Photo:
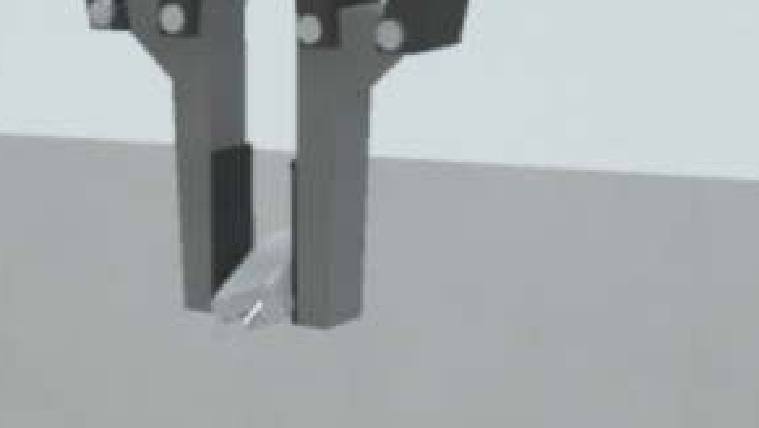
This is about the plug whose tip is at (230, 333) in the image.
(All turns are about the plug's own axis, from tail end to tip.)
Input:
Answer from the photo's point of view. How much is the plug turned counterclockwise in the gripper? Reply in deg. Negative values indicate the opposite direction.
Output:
19
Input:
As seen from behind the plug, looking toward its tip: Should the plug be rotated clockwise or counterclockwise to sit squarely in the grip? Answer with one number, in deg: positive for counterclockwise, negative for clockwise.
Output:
19
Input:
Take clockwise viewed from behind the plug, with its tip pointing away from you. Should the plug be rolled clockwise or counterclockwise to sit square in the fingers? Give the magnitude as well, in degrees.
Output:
counterclockwise, 19 degrees
